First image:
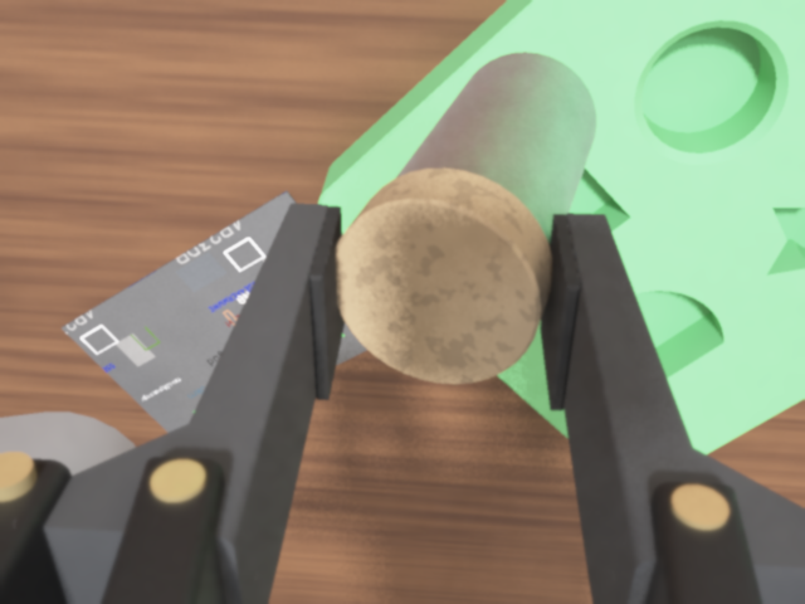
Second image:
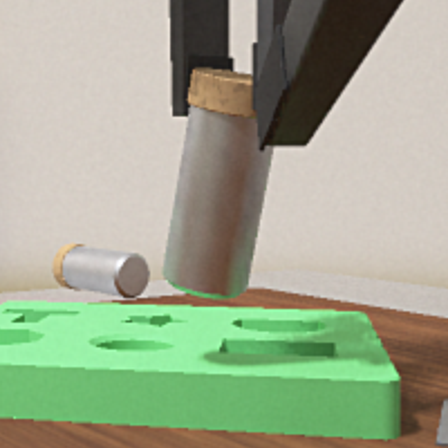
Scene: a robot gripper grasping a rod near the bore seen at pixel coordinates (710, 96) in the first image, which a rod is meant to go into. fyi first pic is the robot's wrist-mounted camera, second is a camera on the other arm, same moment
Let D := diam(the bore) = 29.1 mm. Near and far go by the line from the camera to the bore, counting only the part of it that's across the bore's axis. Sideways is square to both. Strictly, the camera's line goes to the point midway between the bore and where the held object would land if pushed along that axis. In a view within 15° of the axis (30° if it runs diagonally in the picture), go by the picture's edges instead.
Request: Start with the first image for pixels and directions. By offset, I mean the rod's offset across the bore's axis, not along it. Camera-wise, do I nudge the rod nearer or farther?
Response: farther
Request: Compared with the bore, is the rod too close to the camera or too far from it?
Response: Too close
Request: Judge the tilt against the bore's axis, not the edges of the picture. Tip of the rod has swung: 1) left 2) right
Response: 2
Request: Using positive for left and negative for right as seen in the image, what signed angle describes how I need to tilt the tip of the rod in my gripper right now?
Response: 13°
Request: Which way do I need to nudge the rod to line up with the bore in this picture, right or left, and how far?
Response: Right, 35.2 mm
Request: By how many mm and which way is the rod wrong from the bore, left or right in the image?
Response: 35.2 mm left
